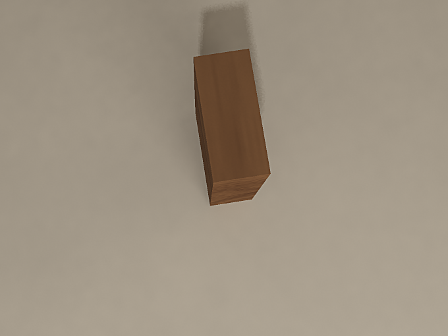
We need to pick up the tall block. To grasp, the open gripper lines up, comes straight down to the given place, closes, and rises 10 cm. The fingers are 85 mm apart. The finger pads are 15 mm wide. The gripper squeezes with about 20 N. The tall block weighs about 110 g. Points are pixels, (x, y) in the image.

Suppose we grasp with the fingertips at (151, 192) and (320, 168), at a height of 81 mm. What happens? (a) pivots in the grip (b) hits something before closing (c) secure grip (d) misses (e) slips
c
